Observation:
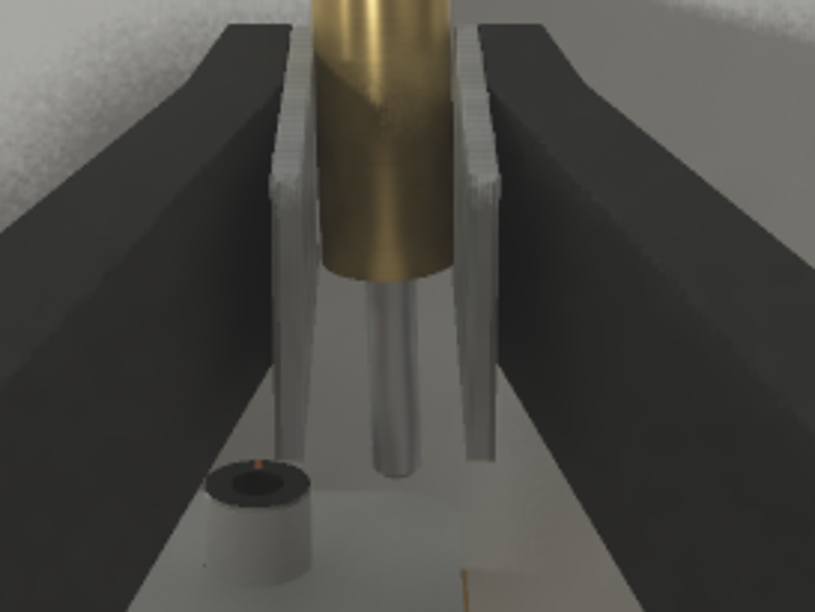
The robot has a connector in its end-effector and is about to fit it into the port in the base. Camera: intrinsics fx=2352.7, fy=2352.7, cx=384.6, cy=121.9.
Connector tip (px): (397, 471)
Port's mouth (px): (257, 483)
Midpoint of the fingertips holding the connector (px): (385, 146)
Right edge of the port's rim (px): (284, 483)
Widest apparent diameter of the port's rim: 54 px
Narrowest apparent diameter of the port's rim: 24 px
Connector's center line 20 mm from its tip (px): (388, 233)
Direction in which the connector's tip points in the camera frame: [0.03, 0.96, 0.29]
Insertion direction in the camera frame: [0.00, 0.95, 0.30]
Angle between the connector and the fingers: 91 degrees
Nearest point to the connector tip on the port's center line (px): (256, 462)
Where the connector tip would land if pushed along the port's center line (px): (397, 492)

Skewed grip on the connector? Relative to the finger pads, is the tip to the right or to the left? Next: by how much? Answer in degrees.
Right, 2 degrees

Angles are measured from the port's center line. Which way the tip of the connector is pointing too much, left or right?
It points too much to the right.

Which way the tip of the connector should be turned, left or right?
It should be turned to the left.

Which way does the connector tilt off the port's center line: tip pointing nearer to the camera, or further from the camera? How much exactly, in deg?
Nearer, 1 degree

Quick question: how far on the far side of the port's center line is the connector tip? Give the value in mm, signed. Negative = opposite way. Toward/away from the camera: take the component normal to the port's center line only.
-2
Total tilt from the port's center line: 2 degrees
